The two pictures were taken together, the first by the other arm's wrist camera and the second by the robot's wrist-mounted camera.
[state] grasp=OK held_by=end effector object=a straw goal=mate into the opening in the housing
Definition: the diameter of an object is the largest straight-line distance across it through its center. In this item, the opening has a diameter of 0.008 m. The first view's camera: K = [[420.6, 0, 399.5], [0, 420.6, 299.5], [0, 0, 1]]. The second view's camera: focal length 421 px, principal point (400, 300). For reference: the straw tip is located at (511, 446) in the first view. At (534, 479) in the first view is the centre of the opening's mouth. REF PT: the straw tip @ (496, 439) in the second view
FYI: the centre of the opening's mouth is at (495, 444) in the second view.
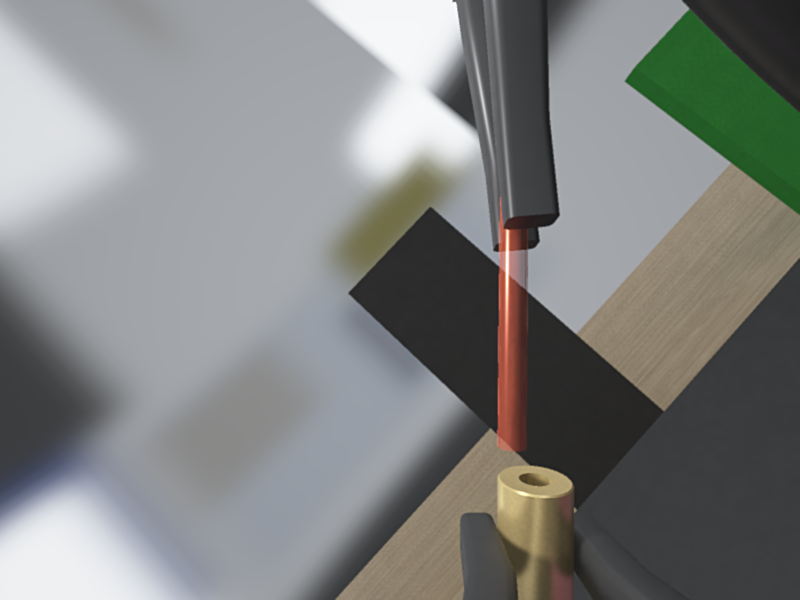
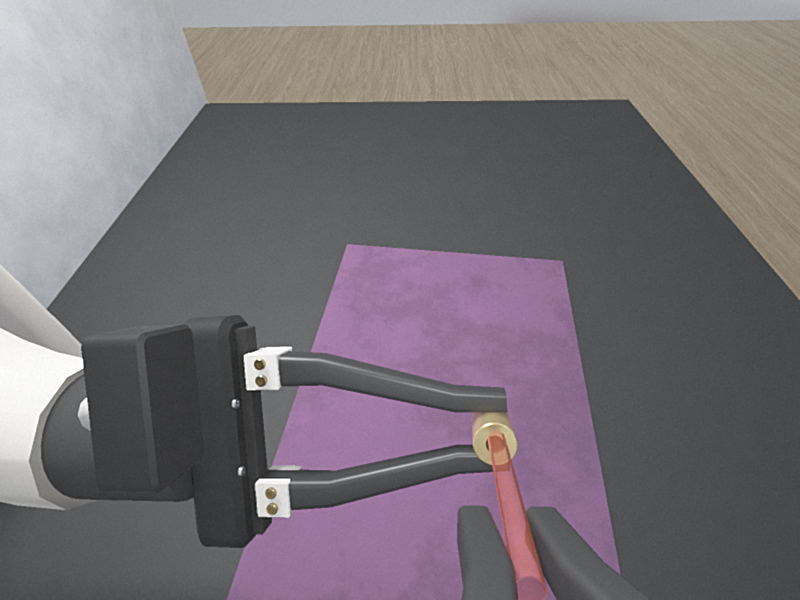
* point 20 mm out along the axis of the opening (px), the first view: (534, 402)
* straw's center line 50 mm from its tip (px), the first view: (513, 254)
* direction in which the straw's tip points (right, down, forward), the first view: [-0.01, 1.00, -0.01]
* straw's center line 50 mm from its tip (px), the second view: (512, 511)
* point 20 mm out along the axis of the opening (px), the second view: (499, 466)
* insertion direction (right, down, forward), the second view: [0.15, -0.08, 0.99]
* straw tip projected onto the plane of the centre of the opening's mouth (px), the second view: (495, 431)
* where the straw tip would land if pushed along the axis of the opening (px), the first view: (511, 478)

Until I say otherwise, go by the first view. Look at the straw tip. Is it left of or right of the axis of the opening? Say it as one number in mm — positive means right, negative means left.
-5.7

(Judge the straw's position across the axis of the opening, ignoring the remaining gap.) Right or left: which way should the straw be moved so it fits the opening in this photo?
right
